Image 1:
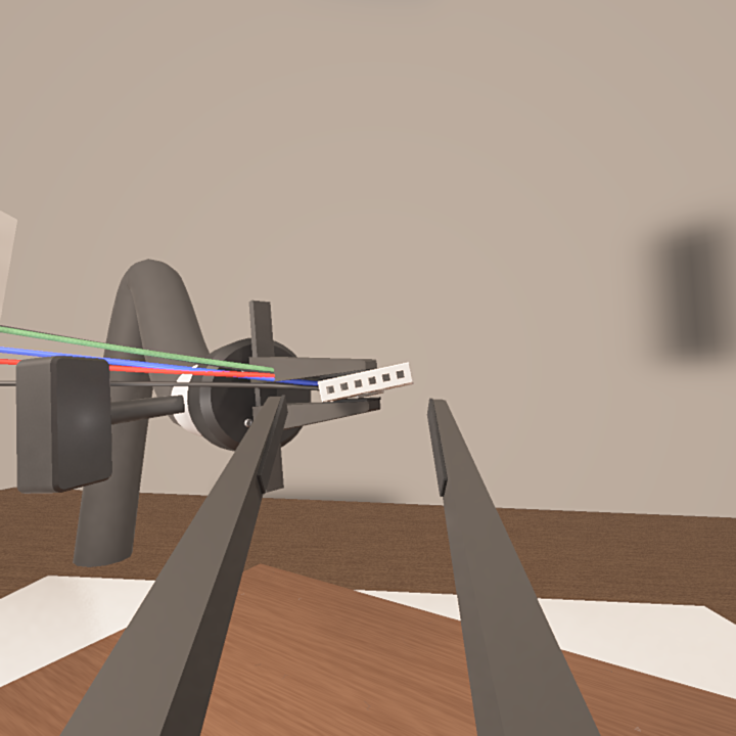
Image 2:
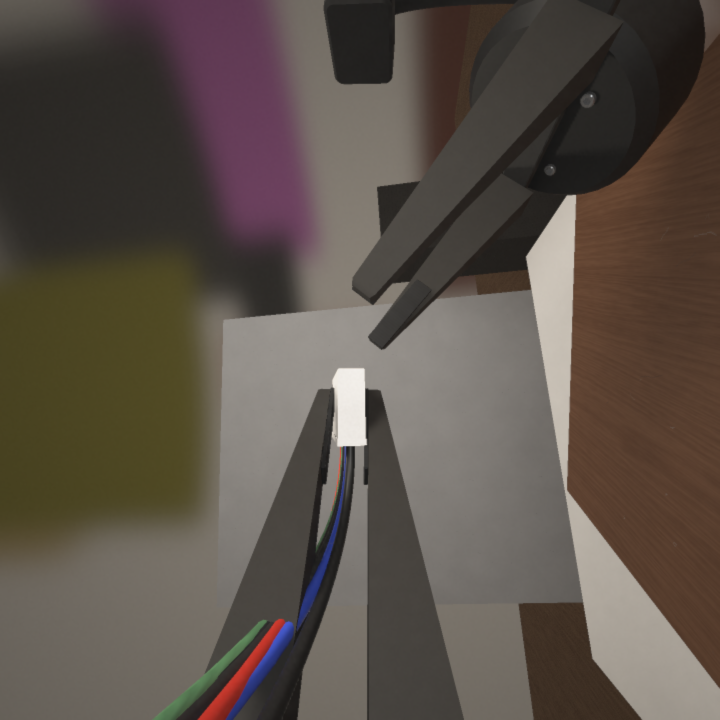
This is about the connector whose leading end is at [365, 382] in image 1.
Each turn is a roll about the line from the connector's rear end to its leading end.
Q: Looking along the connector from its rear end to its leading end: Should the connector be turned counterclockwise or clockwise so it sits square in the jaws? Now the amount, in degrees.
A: counterclockwise, 7°

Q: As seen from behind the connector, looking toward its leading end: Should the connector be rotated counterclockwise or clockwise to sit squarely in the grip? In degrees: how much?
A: counterclockwise, 7°

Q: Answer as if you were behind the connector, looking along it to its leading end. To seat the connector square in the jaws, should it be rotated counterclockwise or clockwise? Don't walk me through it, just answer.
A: counterclockwise
